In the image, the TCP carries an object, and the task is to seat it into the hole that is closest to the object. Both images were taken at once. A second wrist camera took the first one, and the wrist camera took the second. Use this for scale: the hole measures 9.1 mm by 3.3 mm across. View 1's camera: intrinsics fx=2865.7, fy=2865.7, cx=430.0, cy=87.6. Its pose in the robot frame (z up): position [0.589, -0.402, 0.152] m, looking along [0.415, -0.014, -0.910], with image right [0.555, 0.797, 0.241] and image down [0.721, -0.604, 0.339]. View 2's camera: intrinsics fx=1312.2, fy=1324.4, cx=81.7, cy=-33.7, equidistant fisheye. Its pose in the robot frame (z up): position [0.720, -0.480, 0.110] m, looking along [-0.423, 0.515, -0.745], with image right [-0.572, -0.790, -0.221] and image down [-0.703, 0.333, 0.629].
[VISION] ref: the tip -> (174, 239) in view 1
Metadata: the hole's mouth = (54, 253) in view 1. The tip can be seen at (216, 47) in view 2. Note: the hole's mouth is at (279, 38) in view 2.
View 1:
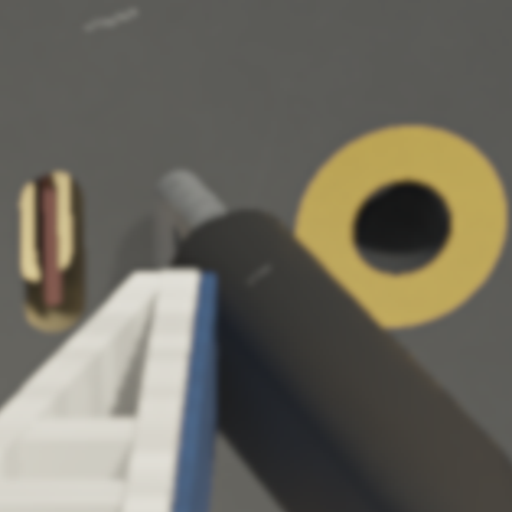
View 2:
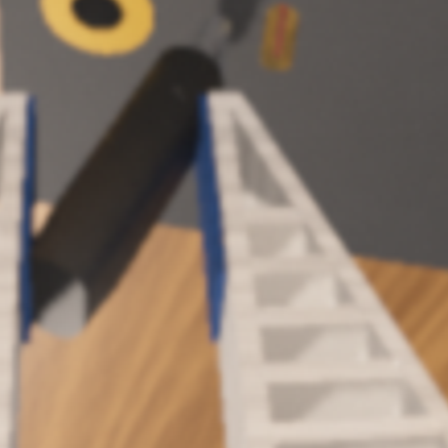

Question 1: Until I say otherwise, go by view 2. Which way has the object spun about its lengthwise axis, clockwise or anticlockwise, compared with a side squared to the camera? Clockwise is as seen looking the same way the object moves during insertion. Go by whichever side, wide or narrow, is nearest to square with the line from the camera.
Anticlockwise

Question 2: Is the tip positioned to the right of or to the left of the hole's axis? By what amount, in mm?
6.1 mm left

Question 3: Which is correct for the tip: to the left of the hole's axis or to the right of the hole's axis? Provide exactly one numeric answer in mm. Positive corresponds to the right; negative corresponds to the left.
-6.1

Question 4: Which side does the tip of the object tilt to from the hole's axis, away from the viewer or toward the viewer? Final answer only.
Away

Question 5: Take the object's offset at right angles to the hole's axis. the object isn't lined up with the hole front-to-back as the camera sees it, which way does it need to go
forward, toward the camera

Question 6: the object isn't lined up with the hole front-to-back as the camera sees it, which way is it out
back, away from the camera

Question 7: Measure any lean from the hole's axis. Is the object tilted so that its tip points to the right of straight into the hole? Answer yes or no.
yes

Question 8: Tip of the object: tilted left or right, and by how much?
Right by 14°
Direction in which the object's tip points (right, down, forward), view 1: [-0.46, -0.39, 0.80]
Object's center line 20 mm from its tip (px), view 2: (135, 171)
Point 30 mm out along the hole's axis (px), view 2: (238, 275)
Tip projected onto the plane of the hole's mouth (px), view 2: (218, 36)
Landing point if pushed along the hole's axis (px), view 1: (169, 227)

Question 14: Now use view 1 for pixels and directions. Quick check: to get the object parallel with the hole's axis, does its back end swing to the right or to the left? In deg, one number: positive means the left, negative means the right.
11

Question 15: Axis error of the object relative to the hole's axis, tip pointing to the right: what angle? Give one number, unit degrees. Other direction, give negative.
-11

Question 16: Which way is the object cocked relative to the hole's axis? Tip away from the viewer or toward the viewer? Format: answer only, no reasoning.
Toward

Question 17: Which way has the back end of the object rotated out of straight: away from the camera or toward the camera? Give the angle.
Away from the camera, 9°
